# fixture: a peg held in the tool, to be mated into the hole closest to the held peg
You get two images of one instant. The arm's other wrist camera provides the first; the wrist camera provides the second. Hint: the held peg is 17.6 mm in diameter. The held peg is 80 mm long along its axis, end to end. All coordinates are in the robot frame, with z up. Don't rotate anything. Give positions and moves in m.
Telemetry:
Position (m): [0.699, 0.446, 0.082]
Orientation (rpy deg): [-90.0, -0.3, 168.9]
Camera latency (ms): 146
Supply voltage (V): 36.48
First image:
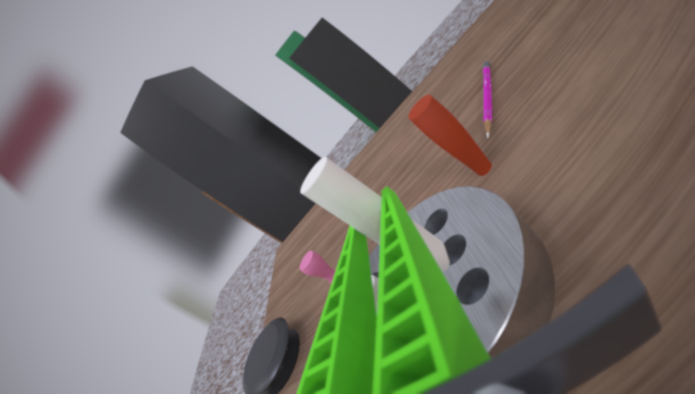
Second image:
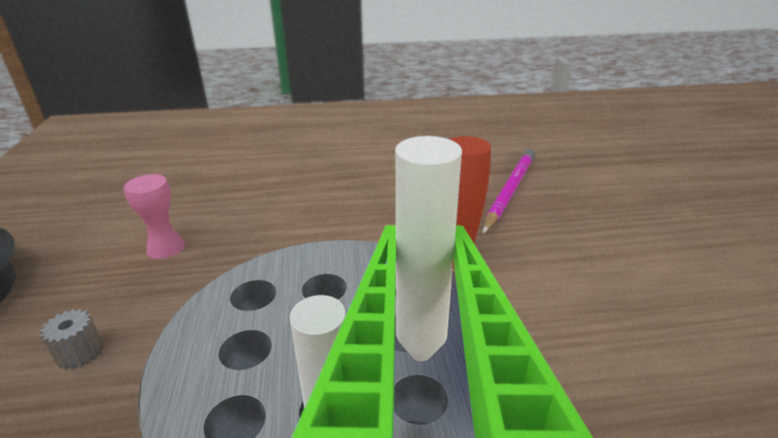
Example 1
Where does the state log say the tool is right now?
[0.699, 0.446, 0.082]
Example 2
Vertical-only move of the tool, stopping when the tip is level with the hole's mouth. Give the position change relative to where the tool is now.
[0.000, 0.000, -0.024]
